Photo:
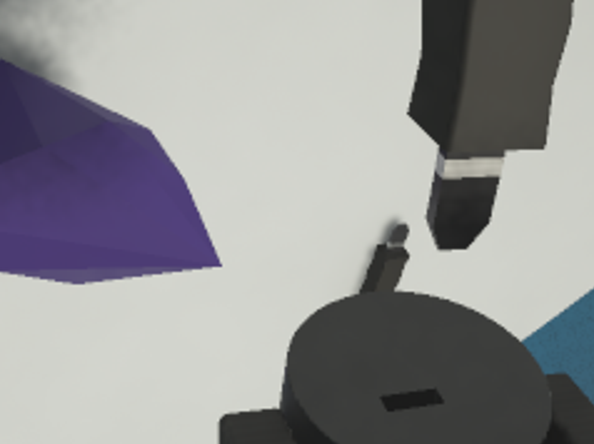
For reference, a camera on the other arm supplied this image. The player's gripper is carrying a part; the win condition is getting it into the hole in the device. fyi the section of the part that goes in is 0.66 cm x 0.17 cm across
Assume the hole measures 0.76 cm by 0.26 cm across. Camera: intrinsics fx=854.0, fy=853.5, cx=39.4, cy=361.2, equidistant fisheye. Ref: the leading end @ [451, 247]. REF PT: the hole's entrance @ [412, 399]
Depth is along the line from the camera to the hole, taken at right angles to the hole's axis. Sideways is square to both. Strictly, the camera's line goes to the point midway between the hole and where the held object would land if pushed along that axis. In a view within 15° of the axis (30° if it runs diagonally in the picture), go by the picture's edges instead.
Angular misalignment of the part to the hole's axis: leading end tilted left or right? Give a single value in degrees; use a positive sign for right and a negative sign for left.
0

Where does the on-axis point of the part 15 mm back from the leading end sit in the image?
[479, 111]

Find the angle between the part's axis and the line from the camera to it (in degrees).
59

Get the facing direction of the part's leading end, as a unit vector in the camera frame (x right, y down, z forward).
[0.08, 0.75, 0.65]

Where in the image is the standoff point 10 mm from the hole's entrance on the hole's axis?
[430, 332]

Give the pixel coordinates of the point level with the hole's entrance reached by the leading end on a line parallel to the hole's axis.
[412, 399]

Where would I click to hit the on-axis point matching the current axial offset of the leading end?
[451, 247]

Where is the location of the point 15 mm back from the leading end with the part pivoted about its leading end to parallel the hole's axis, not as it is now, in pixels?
[479, 111]
